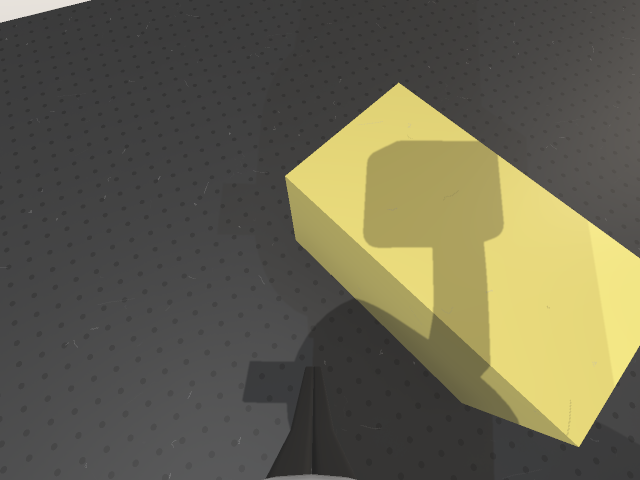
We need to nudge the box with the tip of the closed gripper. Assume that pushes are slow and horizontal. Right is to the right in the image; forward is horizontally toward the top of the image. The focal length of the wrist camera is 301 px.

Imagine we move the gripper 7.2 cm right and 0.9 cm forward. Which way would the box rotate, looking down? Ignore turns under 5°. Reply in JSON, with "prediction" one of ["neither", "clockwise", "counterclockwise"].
{"prediction": "counterclockwise"}

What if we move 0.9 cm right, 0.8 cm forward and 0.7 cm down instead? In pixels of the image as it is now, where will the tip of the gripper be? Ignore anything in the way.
[330, 352]

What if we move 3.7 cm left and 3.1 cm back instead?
[227, 450]
